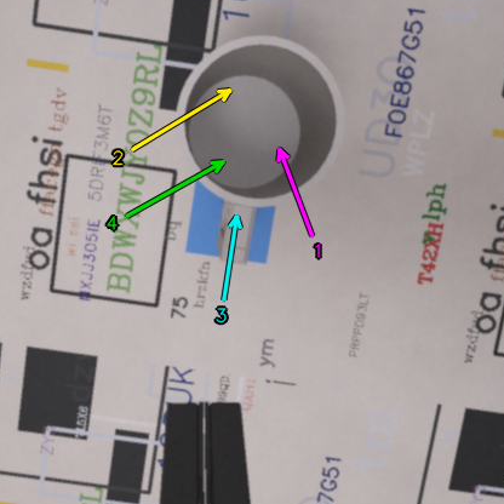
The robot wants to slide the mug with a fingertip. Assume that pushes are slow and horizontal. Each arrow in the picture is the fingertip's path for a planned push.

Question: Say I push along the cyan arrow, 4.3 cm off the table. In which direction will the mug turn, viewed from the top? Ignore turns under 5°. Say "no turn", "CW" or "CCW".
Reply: no turn
